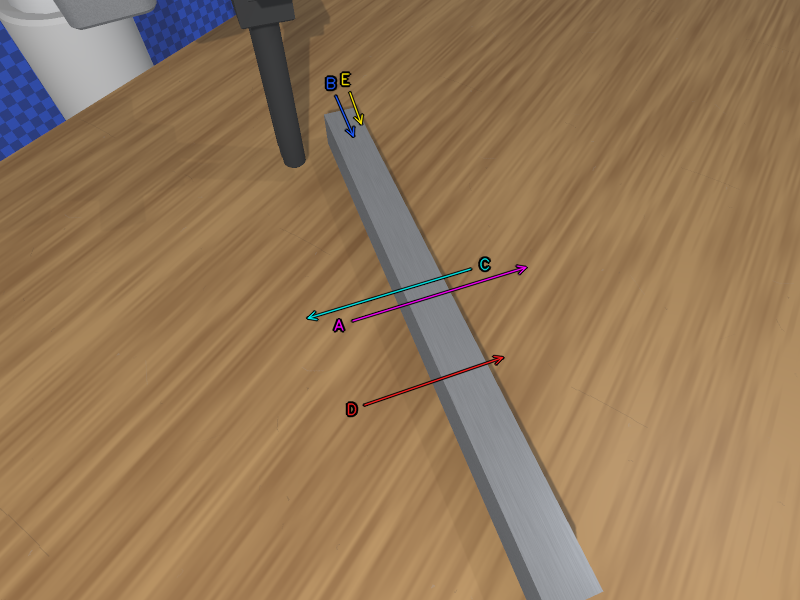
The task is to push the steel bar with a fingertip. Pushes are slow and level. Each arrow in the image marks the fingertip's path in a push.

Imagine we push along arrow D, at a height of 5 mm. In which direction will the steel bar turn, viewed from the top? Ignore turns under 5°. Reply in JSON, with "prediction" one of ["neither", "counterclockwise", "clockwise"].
{"prediction": "counterclockwise"}
